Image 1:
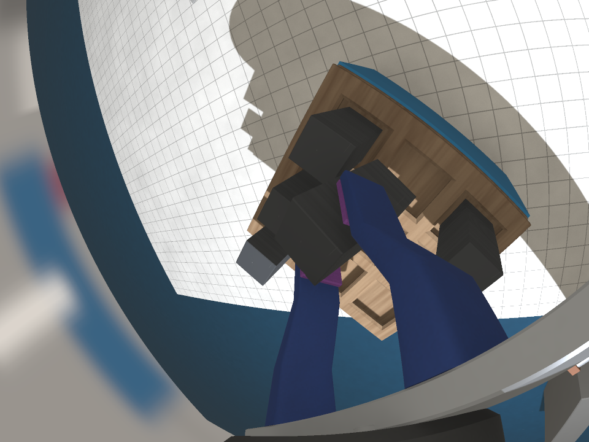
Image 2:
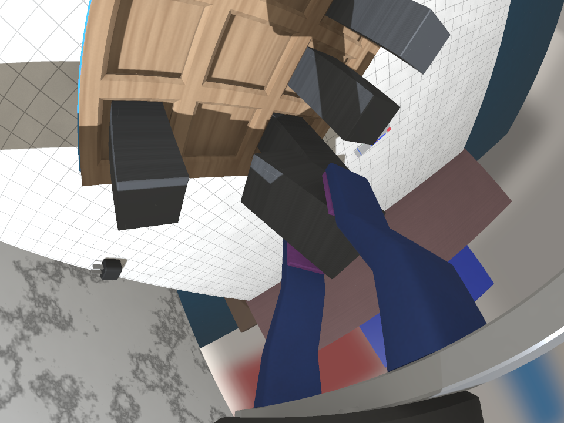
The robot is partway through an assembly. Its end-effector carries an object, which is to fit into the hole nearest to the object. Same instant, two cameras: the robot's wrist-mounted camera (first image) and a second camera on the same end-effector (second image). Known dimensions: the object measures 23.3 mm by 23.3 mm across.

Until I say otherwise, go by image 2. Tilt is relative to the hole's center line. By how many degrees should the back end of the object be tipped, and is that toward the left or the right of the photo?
17°, toward the left.

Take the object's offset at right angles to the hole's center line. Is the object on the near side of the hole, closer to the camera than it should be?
No

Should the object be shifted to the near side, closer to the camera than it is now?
Yes

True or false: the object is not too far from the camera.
False

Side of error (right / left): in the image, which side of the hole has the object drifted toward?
Right

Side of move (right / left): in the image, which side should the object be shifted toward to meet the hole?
Left

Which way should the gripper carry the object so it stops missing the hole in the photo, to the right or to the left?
It should carry it to the left.
